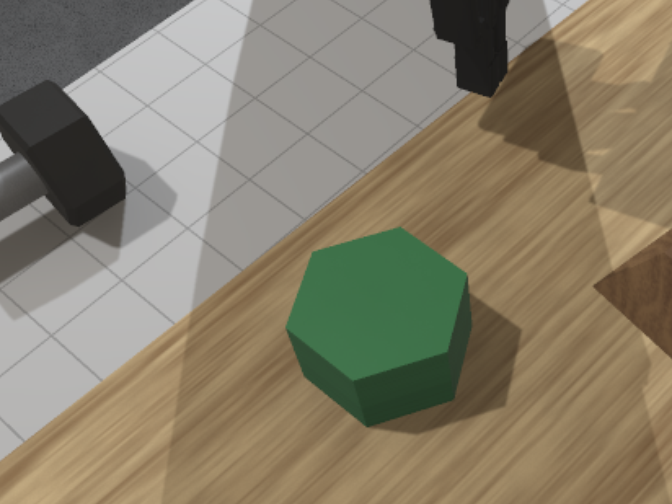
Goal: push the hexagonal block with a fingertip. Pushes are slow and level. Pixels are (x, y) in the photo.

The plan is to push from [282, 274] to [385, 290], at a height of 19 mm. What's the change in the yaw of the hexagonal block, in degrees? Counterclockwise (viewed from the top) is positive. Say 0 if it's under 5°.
-27
